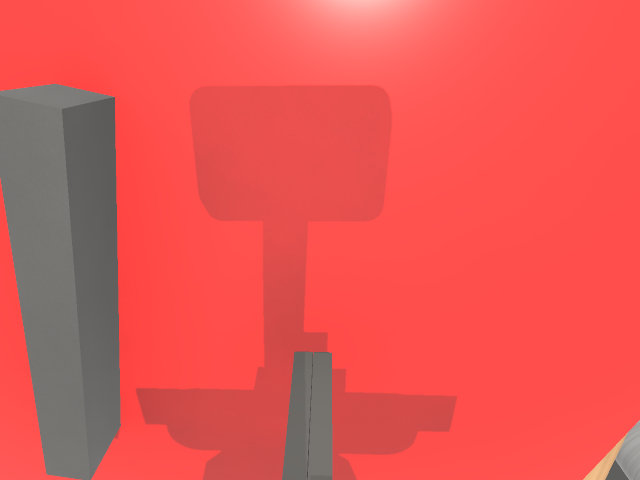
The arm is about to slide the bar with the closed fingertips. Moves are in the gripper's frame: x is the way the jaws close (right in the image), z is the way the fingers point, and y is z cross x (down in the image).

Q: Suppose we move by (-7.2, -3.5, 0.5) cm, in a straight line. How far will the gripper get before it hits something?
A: About 7.0 cm

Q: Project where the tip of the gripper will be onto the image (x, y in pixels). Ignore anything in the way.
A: (83, 269)

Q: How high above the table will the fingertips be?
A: 1.5 cm
